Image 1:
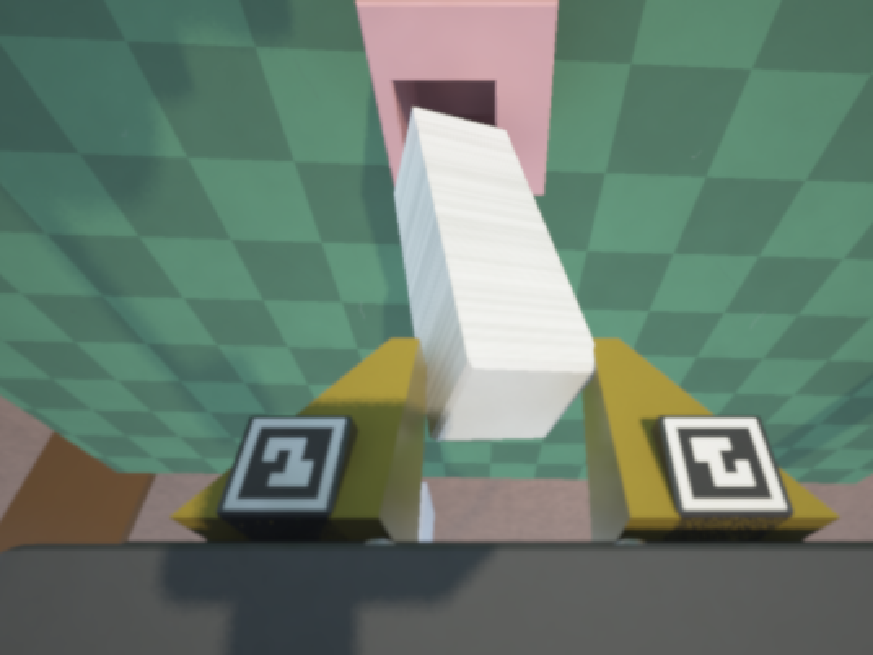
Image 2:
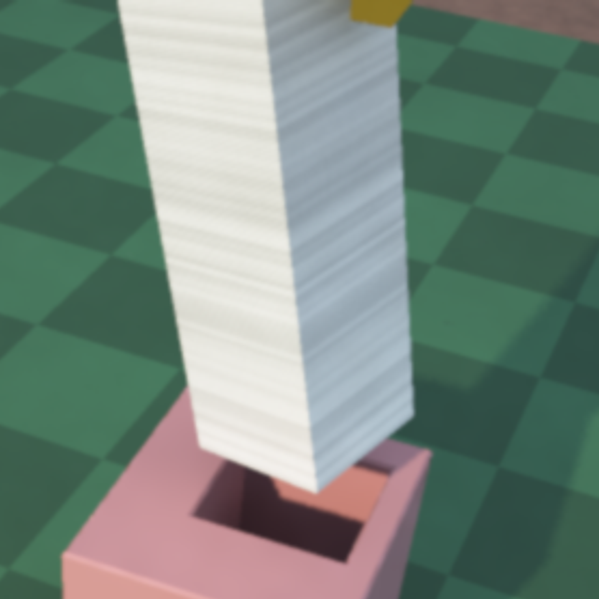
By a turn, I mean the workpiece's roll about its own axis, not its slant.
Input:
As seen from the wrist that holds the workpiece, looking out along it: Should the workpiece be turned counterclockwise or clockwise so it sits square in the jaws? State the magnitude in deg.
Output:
21° counterclockwise
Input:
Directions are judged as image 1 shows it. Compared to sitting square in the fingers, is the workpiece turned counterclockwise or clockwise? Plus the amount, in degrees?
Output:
21° clockwise
